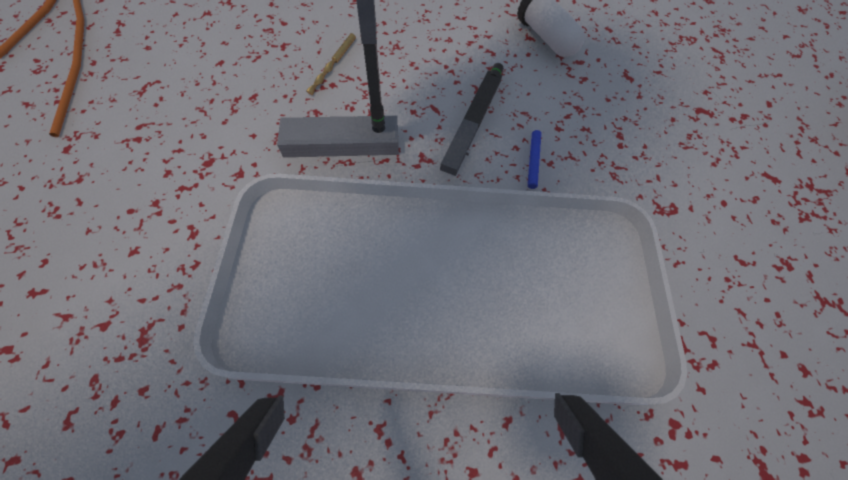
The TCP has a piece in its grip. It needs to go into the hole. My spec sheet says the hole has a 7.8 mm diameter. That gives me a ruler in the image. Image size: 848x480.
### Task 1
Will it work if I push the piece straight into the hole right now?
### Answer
Yes. It's lined up and straight, so slide it straight in.
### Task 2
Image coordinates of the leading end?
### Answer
(378, 123)
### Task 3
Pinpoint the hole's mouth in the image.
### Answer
(378, 127)
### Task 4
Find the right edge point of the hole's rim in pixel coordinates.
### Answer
(385, 127)
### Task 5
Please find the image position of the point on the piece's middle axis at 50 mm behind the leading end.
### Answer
(370, 45)
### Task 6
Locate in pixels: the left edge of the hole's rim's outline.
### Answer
(371, 128)
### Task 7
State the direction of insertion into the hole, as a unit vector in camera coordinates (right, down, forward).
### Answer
[-0.04, 0.42, 0.91]
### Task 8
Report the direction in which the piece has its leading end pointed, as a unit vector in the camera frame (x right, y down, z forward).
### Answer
[-0.04, 0.42, 0.91]
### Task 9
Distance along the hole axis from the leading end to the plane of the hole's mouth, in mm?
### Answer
3.5 mm
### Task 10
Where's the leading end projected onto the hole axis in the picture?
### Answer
(378, 123)
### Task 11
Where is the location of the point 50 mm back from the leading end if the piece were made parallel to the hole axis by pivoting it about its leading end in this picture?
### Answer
(370, 45)
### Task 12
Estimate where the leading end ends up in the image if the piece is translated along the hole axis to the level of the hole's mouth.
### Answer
(378, 127)
